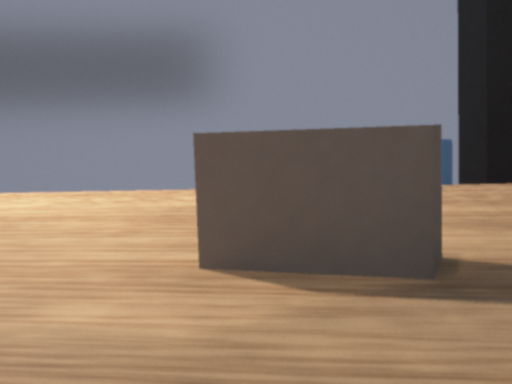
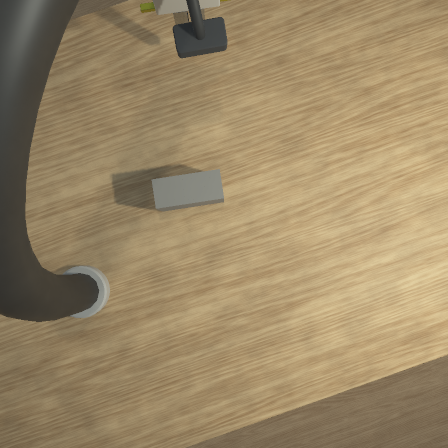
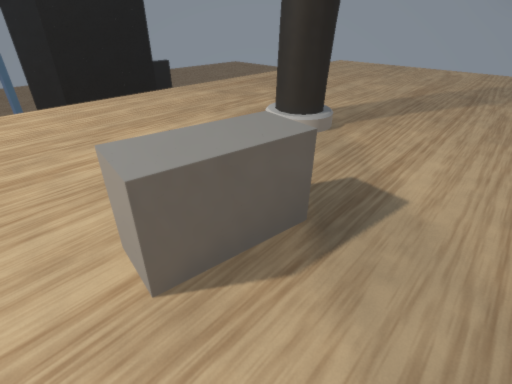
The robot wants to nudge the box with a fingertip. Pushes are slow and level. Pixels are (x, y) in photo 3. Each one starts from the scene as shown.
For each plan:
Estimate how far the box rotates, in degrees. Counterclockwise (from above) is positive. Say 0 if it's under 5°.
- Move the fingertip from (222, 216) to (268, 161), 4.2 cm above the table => 18
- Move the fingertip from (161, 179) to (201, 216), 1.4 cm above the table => 11
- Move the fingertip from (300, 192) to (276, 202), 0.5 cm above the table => 0
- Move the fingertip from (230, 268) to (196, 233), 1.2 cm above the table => -20
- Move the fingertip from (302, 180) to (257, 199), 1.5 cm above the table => 0
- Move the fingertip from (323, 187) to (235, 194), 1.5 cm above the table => 15
